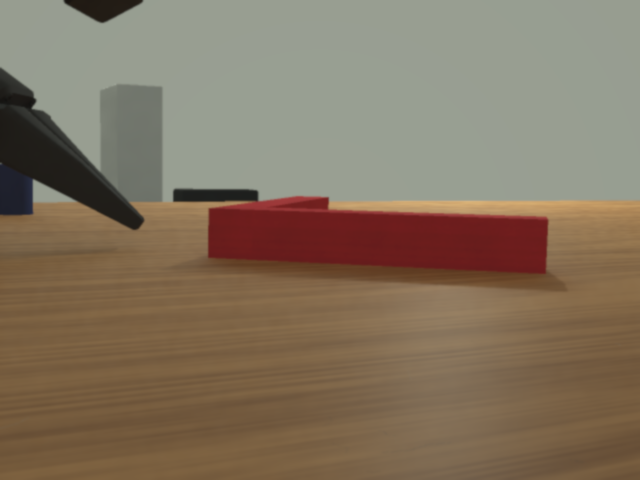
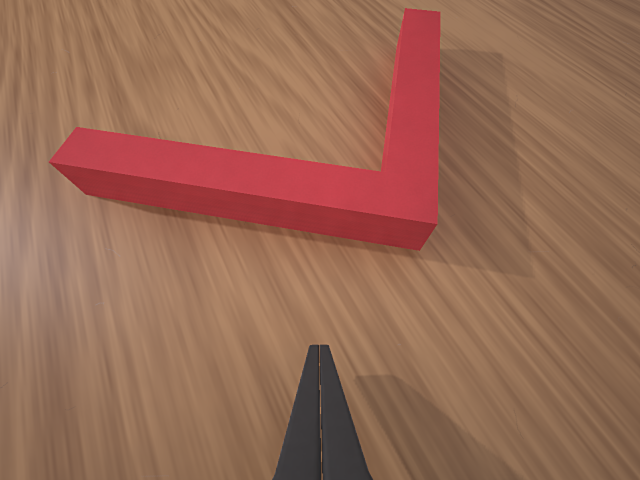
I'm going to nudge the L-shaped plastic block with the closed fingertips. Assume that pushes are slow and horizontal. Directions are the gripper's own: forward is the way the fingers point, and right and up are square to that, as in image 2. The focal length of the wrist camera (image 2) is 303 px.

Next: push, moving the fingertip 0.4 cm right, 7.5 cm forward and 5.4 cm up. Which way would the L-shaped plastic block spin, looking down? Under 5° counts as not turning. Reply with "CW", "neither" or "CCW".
neither

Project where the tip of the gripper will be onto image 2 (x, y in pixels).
[322, 156]

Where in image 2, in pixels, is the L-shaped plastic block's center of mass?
[327, 143]

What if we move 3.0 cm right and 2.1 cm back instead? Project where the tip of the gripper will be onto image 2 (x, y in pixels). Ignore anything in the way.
[421, 401]
